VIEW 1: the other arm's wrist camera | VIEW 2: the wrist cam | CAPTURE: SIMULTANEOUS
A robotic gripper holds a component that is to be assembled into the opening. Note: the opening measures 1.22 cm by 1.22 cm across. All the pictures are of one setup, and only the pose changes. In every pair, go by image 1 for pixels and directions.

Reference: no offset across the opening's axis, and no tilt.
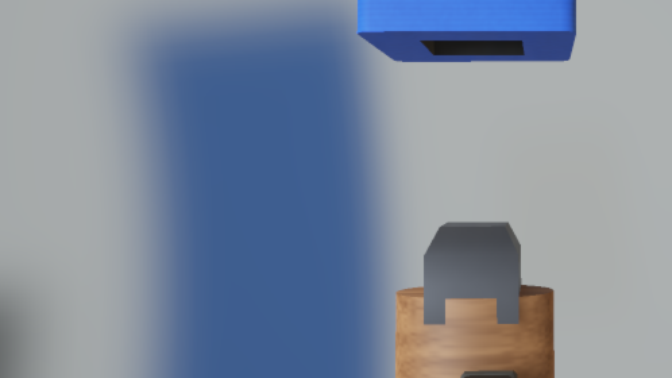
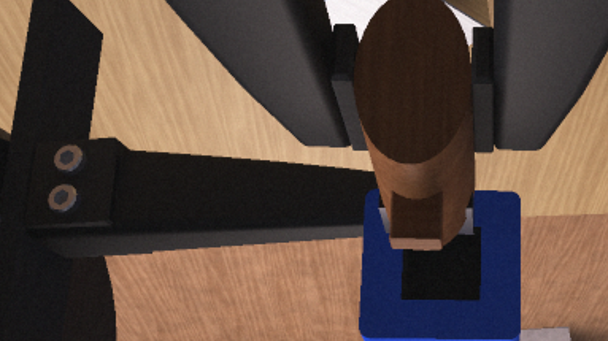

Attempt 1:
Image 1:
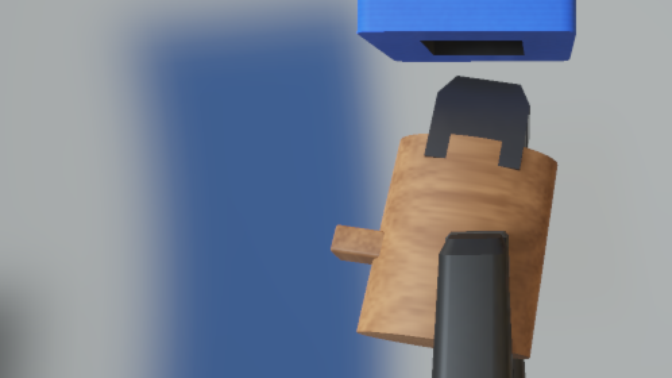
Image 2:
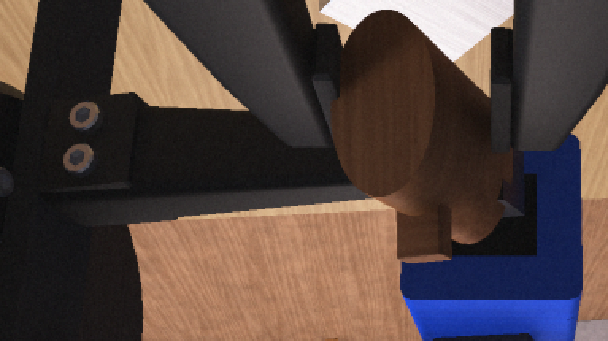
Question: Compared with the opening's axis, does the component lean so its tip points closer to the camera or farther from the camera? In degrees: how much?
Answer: 17.8° farther

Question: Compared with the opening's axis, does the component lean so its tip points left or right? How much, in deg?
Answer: 9.9° right

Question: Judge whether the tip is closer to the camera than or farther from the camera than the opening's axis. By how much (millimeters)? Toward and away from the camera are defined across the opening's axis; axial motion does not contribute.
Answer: 0.1 mm farther
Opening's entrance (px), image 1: (475, 48)
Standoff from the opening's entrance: 5.7 mm

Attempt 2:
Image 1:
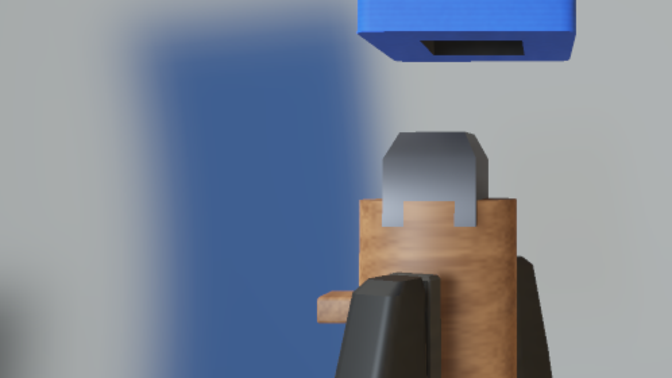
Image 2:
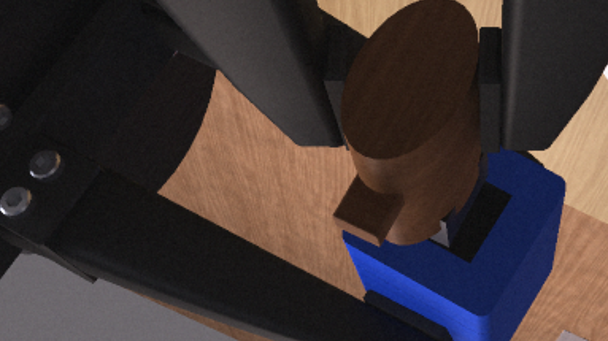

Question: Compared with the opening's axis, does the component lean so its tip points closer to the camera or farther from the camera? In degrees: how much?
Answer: 0.0°

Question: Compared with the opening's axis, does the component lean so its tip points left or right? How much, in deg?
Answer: 0.0°
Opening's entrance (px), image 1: (475, 48)
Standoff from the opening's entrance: 10.8 mm

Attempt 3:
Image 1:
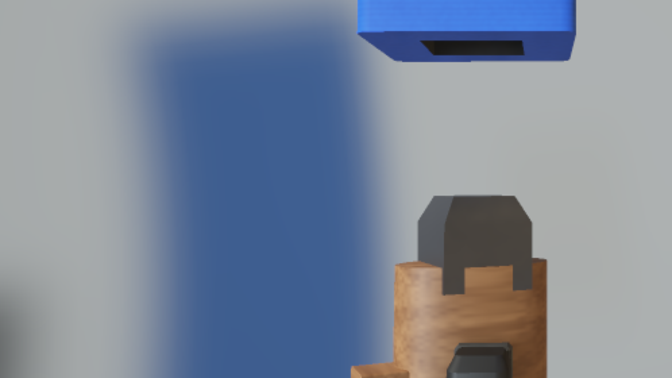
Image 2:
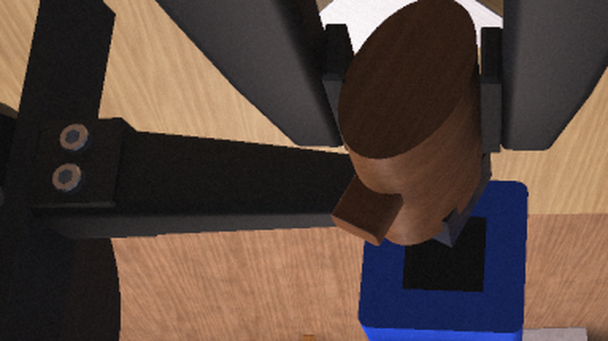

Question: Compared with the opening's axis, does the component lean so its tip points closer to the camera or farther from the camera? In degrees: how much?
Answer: 1.1° farther

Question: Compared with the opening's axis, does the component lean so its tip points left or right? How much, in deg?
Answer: 0.4° right
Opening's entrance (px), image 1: (475, 48)
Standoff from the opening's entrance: 18.6 mm

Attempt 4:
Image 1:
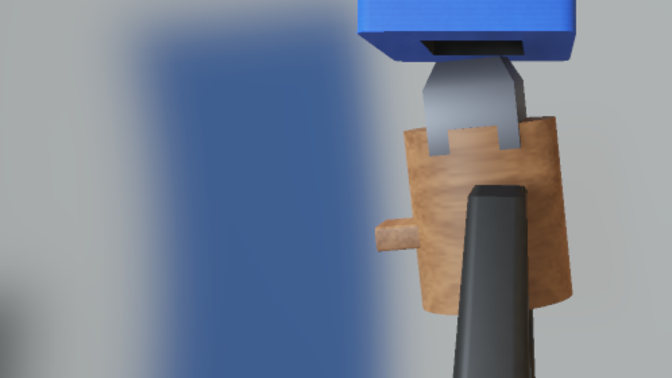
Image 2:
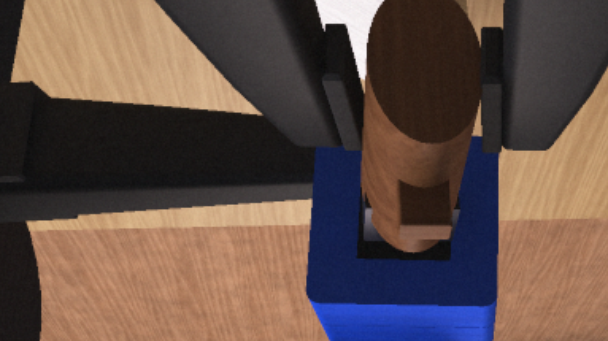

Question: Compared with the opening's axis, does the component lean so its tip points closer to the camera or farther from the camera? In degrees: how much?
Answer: 6.9° closer

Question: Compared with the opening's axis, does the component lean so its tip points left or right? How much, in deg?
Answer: 5.9° left

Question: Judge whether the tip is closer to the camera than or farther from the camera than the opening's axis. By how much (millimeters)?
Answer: 0.0 mm
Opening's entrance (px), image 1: (475, 48)
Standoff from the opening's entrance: 1.4 mm
